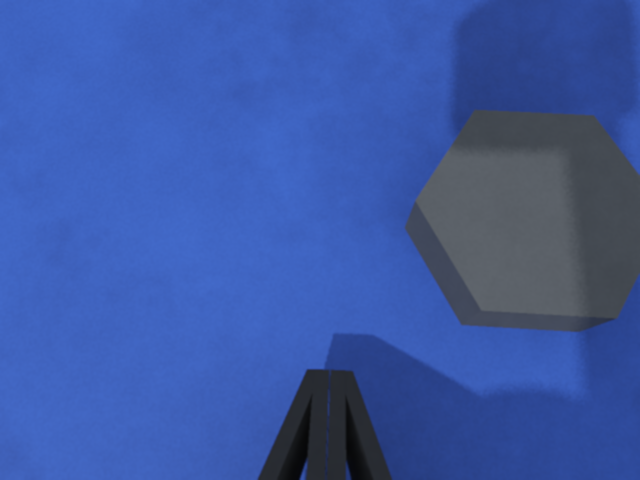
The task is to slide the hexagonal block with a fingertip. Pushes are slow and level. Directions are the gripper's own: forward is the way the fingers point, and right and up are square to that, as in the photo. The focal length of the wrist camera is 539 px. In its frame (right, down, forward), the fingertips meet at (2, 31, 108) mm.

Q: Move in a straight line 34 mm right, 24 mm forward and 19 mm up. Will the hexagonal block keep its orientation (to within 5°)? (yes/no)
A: yes

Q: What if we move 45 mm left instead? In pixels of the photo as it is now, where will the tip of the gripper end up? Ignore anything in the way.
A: (106, 384)
